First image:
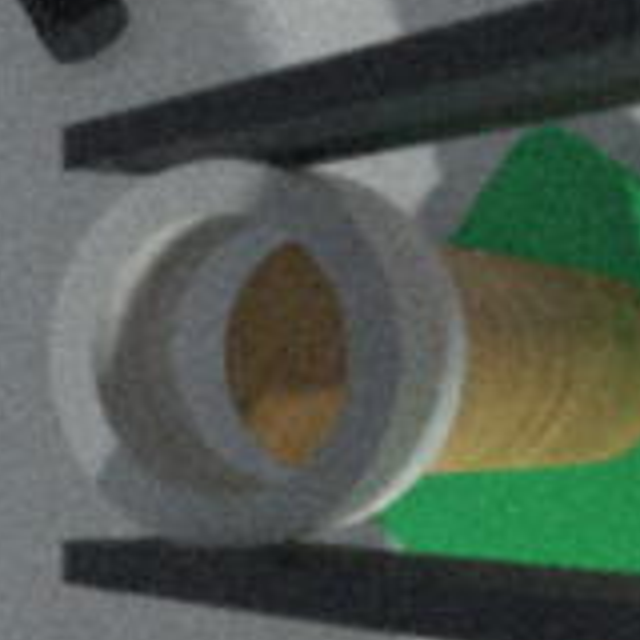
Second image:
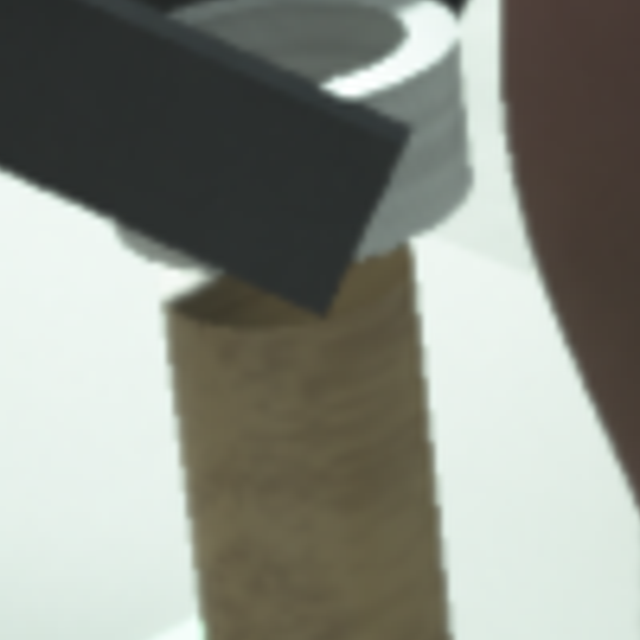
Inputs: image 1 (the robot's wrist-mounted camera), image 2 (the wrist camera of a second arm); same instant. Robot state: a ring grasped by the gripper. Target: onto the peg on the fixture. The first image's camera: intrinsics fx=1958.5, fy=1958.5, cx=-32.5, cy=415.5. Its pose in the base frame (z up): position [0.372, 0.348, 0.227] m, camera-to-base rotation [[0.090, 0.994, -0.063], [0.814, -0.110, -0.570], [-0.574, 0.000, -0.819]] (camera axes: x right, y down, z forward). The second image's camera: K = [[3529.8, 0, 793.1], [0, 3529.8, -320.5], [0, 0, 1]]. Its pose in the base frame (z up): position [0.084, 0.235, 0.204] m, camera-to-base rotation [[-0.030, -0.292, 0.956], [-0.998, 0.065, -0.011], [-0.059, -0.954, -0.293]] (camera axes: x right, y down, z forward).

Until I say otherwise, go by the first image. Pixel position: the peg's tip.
(336, 352)
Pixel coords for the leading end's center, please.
(291, 351)
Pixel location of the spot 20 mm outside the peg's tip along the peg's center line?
(228, 346)
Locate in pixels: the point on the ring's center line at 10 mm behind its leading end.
(238, 354)
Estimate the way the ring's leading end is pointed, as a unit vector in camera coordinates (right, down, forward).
[0.56, -0.05, 0.83]
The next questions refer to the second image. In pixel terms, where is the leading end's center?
(294, 202)
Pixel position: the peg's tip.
(286, 269)
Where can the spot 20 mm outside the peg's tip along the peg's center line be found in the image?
(262, 52)
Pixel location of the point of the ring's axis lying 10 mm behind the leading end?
(281, 92)
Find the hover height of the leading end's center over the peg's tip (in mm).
6
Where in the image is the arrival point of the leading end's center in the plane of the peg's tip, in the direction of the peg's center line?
(301, 268)
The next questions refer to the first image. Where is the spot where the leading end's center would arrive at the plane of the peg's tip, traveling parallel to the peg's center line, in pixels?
(322, 353)
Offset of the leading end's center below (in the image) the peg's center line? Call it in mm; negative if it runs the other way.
0
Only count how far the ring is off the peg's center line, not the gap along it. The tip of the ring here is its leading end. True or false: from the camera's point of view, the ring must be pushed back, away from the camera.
False
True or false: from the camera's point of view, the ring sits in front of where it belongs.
False
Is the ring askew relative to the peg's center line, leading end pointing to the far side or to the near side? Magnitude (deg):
1 deg to the far side
